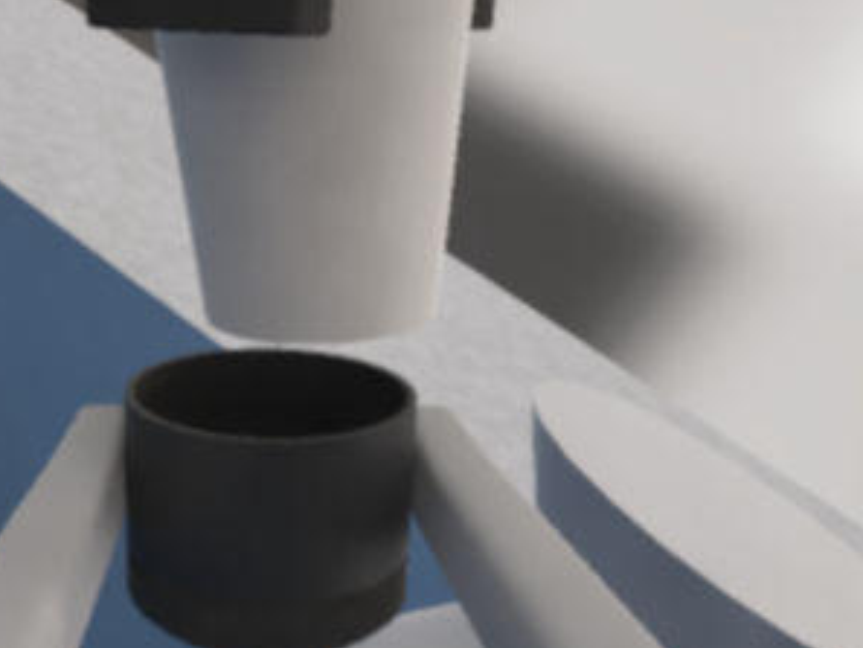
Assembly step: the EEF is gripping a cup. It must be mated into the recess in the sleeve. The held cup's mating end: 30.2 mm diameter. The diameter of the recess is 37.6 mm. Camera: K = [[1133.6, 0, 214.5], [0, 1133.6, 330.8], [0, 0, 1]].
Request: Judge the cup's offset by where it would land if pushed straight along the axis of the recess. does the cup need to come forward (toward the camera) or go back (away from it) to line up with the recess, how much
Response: back, 3.3 mm

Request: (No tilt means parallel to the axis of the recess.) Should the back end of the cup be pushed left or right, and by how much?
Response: Right, 4°

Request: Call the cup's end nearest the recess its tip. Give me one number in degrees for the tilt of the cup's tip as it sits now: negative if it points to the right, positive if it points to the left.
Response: -4°

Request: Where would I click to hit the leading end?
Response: x=320, y=309

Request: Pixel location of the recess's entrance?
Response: x=270, y=389

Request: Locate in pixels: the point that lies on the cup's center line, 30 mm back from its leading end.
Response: x=312, y=76

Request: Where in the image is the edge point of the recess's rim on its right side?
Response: x=408, y=393

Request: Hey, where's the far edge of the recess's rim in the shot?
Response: x=273, y=349

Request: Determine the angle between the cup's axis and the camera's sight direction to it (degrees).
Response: 74°

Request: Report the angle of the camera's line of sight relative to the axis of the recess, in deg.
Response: 71°

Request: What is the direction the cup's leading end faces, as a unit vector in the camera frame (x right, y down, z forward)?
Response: [0.06, 0.96, 0.29]

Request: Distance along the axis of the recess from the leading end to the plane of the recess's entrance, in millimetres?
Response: 12.3 mm

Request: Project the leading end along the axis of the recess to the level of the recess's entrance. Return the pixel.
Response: x=317, y=398

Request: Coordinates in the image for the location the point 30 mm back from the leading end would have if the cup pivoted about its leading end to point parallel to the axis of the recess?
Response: x=327, y=75

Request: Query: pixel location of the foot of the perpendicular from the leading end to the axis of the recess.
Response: x=272, y=302
